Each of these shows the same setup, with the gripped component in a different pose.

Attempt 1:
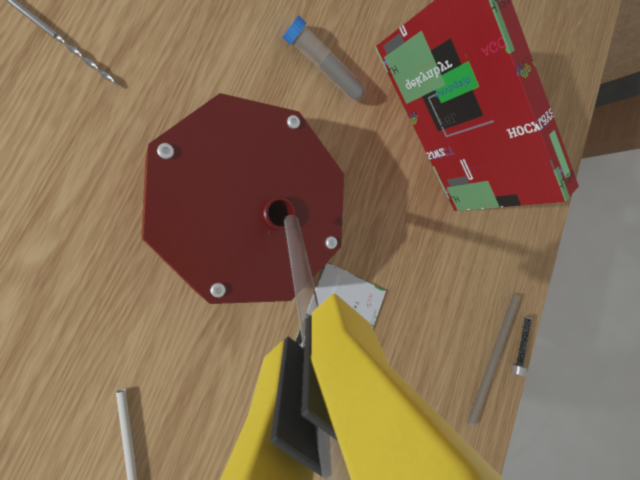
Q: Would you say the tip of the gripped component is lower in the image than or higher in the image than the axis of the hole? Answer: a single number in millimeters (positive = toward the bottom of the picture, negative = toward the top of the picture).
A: +4.9

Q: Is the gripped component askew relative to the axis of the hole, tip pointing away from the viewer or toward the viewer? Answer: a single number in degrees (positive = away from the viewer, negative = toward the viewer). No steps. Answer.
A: +22

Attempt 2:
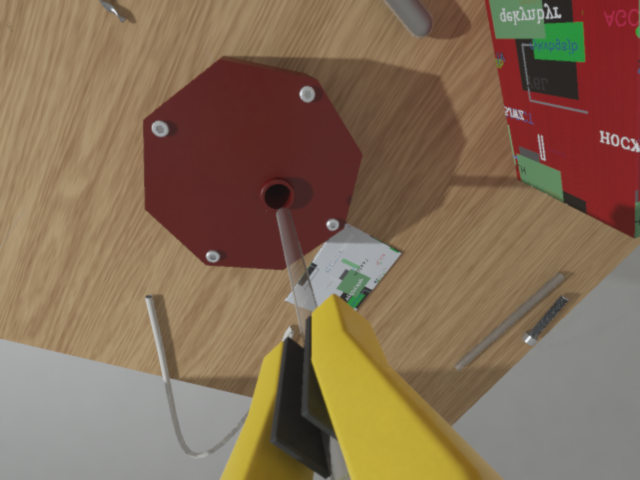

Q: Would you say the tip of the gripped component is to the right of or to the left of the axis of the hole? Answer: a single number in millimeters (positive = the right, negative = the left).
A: +0.5

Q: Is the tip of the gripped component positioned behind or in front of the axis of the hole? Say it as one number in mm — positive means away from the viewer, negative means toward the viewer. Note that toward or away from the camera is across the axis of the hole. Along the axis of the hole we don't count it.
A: +3.9

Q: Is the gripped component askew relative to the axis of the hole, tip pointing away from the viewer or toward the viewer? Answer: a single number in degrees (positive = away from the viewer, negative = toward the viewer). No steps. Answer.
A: 0

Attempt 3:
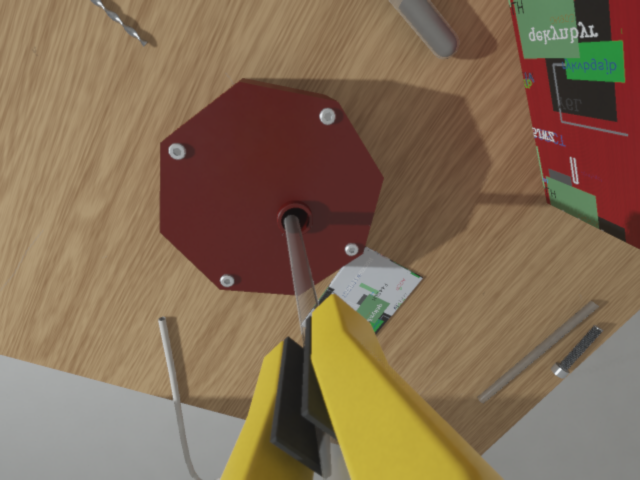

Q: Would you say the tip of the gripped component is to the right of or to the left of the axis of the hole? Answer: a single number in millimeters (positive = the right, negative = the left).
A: -1.9

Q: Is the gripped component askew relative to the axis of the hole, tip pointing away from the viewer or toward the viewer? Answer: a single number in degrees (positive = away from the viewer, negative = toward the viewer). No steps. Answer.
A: 0

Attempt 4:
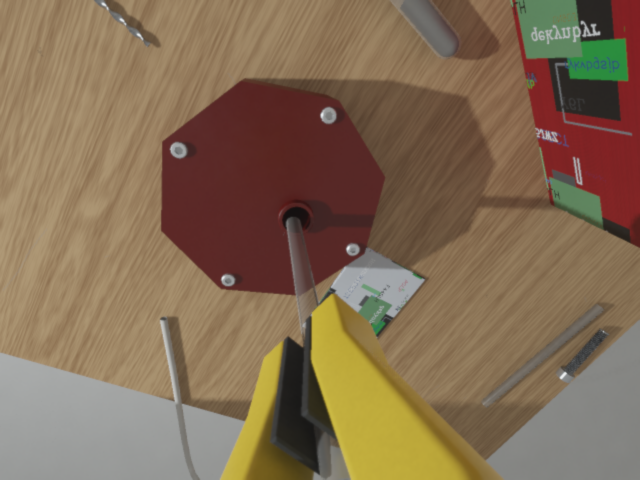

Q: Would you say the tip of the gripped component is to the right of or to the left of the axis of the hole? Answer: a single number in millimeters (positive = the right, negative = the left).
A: -1.8

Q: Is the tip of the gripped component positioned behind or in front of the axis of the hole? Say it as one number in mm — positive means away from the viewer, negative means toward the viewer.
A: +1.4

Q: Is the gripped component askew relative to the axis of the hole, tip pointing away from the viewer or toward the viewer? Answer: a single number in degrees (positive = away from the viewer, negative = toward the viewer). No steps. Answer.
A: 0

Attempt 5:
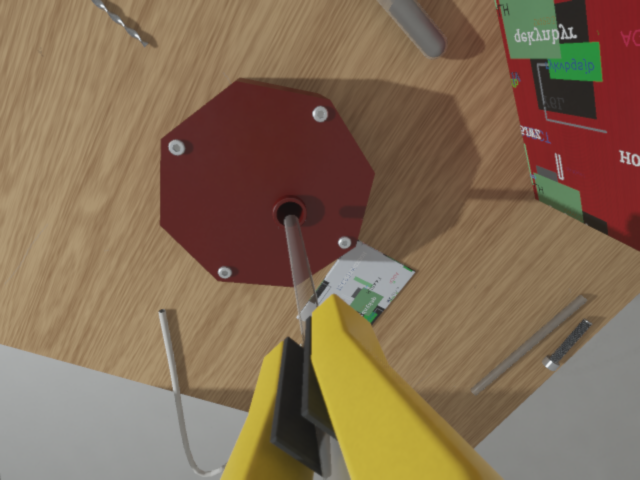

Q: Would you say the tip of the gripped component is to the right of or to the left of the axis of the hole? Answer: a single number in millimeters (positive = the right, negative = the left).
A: 0.0

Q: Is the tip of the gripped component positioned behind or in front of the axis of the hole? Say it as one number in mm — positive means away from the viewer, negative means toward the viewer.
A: 0.0

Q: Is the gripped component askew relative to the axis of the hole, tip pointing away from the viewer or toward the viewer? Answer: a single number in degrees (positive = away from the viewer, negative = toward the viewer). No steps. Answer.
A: 0

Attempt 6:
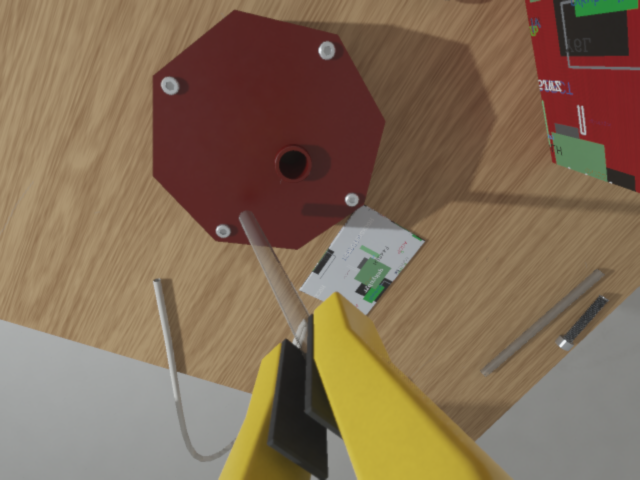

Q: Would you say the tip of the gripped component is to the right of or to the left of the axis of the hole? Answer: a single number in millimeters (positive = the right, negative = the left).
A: -24.0

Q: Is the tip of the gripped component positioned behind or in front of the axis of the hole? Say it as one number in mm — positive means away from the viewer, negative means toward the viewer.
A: +21.5

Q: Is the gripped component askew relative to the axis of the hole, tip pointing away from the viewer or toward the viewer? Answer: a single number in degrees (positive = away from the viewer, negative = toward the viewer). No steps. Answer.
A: -4

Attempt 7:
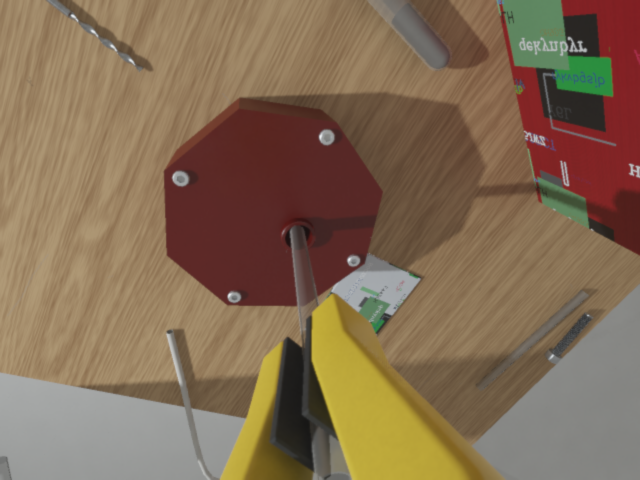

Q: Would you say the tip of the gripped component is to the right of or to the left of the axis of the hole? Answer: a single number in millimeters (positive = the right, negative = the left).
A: 0.0

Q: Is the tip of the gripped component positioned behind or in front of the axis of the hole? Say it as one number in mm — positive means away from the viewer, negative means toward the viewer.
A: -3.9

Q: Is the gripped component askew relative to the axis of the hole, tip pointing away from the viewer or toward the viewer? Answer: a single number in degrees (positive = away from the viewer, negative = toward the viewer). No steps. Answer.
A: +7

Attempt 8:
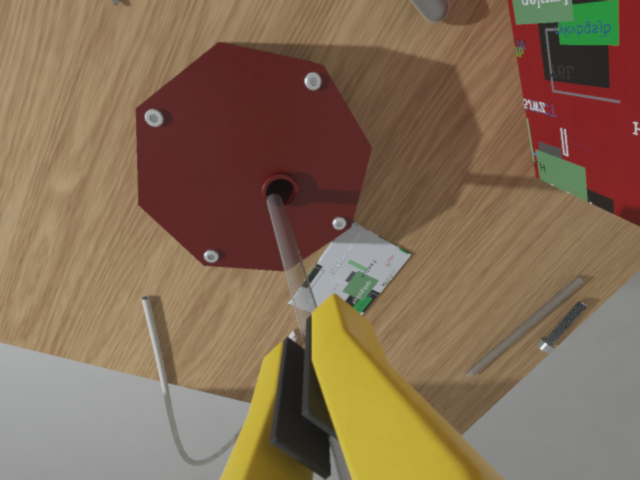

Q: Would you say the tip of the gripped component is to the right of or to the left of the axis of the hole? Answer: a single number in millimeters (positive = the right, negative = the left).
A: -3.8

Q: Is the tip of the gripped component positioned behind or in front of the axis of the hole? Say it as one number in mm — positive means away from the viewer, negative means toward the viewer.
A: +2.1

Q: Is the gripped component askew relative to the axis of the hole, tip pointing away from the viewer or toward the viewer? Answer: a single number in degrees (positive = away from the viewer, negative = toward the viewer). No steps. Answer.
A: -6
